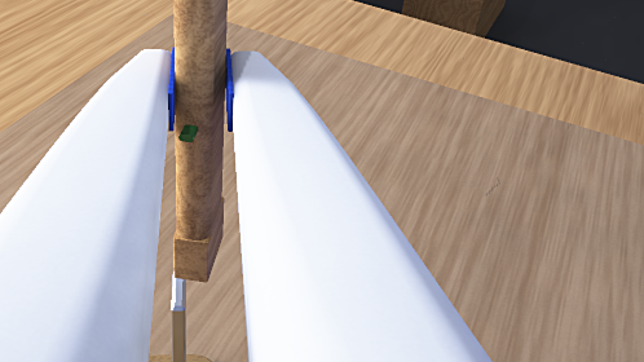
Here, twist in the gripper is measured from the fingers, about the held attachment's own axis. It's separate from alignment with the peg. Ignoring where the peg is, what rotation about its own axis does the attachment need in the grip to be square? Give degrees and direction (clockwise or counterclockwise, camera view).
13° counterclockwise
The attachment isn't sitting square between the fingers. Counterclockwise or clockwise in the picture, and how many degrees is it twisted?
Clockwise, 13°
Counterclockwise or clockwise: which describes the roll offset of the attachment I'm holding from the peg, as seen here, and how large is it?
Clockwise, 13°.
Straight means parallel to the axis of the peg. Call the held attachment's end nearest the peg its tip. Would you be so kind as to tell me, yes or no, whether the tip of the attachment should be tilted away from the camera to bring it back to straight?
Yes
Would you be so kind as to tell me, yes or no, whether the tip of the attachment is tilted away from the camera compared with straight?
No
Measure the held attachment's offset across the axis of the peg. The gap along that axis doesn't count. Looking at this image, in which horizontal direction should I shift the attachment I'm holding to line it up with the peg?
To the left.
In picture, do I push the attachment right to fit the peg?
No
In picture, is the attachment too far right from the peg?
Yes
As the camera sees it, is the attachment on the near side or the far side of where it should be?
the far side
